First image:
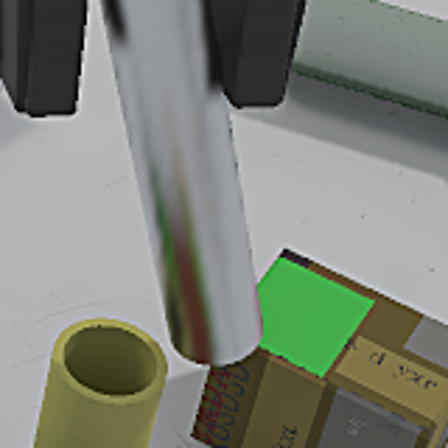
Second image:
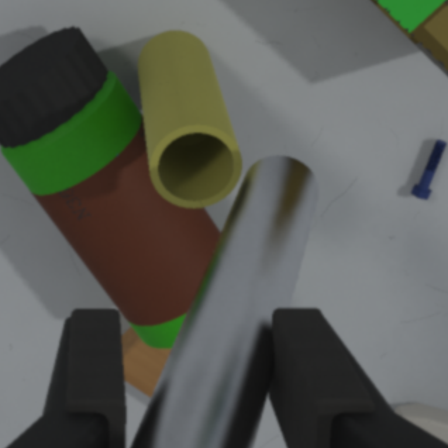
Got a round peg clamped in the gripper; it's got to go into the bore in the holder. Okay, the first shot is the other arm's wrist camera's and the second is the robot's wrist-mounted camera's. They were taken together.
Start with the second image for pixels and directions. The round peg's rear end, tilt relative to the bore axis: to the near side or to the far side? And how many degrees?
near side, 5.9 deg
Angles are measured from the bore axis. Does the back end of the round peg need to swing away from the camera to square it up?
Yes
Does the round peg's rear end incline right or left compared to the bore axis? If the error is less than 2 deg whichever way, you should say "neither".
left
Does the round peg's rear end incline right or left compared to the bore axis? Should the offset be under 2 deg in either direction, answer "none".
left
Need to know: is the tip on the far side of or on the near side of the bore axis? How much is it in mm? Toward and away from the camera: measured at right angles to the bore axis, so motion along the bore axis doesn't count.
far side, 6.2 mm
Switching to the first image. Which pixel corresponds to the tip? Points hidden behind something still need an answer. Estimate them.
(215, 329)
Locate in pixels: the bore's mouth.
(110, 360)
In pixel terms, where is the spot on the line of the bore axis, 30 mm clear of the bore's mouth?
(140, 228)
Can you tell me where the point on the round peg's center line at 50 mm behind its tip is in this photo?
(175, 109)
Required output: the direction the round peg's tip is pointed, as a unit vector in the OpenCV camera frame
[0.27, 0.71, 0.65]
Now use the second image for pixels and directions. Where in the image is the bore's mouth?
(195, 167)
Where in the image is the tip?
(280, 190)
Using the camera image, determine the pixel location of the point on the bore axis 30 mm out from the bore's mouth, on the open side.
(211, 242)
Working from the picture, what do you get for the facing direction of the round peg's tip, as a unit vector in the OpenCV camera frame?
[0.32, -0.43, 0.85]
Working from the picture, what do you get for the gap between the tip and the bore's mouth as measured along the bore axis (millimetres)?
7.6 mm
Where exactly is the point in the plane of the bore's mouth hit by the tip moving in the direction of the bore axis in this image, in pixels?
(274, 173)
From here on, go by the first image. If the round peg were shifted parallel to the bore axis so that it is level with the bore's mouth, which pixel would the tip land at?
(207, 361)
